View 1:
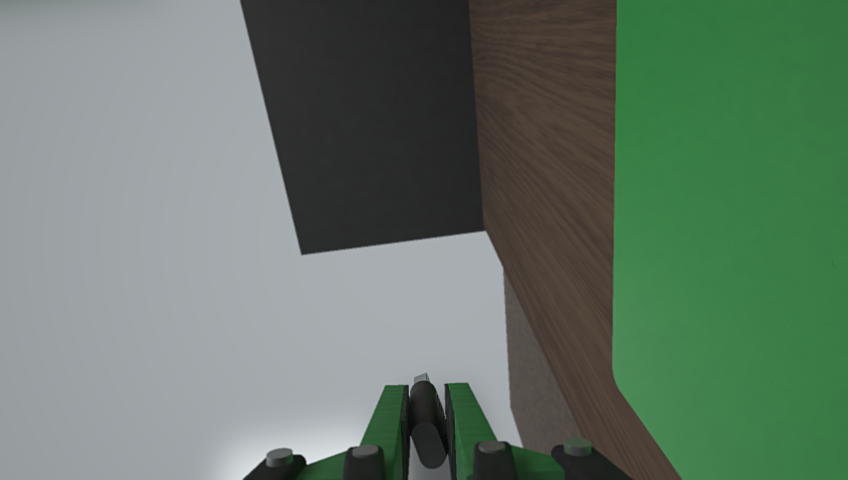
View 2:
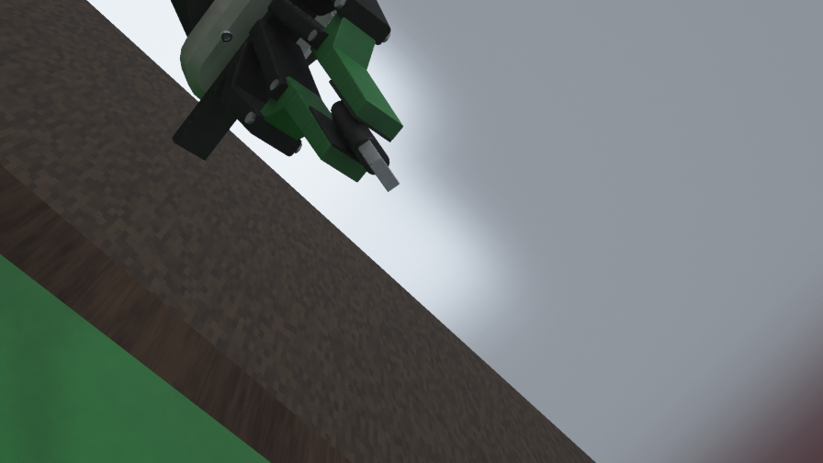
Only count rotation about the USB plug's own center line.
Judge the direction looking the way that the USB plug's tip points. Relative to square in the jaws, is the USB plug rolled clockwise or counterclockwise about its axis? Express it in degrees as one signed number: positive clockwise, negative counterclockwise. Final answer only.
-18

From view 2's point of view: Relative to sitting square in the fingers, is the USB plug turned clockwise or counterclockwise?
clockwise
